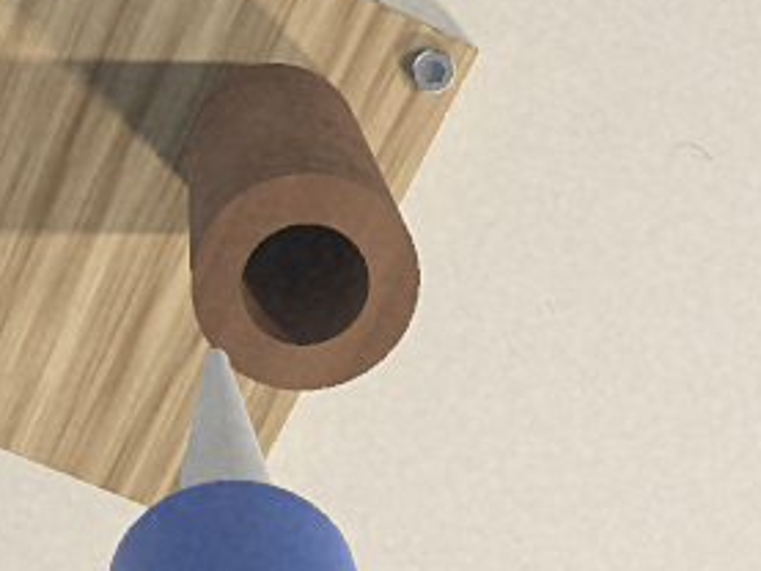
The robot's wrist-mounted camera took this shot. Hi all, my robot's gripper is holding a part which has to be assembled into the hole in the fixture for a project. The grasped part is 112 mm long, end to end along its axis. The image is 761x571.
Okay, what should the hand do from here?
Move the part 10.8 mm right and 4.2 mm away from the camera. Then slide it straight in.

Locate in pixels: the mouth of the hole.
(305, 285)

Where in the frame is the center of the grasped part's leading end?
(216, 358)

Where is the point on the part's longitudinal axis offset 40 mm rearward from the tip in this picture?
(229, 545)

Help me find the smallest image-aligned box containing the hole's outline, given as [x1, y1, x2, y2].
[241, 223, 369, 345]

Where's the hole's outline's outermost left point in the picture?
(241, 295)

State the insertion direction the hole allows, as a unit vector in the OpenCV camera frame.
[0.00, -0.41, 0.91]

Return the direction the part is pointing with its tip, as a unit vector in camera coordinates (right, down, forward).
[0.00, -0.41, 0.91]

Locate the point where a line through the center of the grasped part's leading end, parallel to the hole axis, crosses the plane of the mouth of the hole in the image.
(210, 266)

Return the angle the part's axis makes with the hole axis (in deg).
0 degrees
